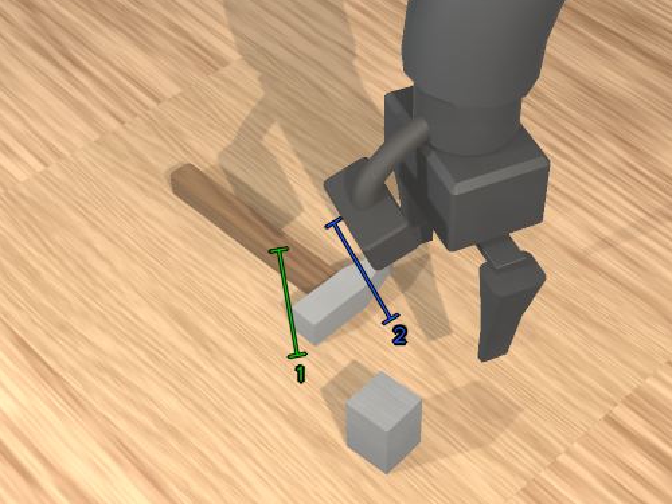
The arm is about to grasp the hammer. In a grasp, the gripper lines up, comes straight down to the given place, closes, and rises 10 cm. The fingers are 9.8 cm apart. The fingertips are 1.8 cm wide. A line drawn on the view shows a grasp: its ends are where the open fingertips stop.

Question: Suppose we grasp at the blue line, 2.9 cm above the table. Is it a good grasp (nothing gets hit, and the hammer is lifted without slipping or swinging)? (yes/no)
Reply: no
